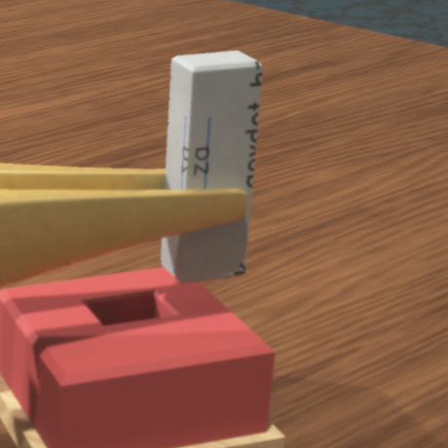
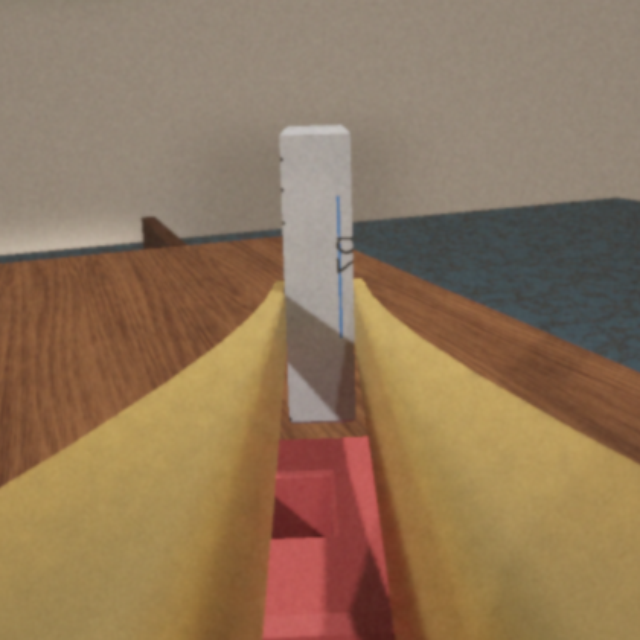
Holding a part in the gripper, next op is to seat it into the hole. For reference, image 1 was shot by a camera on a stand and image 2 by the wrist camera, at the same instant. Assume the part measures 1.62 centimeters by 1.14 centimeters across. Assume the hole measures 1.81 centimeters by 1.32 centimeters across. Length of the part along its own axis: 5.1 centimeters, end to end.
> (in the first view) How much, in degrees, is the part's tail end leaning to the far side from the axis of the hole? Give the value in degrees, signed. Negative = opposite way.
0
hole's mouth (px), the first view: (130, 307)
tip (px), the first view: (202, 272)
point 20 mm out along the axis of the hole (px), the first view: (133, 229)
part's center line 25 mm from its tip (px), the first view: (209, 170)
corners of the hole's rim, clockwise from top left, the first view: (84, 301), (154, 291), (176, 313), (104, 324)
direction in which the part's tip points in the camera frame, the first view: [0.01, 0.89, 0.45]
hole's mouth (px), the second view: (290, 502)
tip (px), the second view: (322, 405)
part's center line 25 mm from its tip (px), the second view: (318, 272)
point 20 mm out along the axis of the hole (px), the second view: (286, 385)
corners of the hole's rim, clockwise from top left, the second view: (254, 474), (329, 472), (333, 534), (245, 537)
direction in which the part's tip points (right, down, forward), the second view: [0.03, 0.99, 0.14]
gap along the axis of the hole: 9.6 mm
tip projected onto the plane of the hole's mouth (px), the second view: (323, 454)
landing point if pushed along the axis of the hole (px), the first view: (199, 308)
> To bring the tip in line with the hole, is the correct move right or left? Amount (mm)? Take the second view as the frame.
5.9 mm left
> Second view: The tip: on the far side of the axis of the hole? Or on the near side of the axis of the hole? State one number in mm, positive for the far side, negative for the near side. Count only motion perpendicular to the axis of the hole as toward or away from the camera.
15.3
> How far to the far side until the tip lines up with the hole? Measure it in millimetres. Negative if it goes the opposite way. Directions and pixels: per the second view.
-15.3
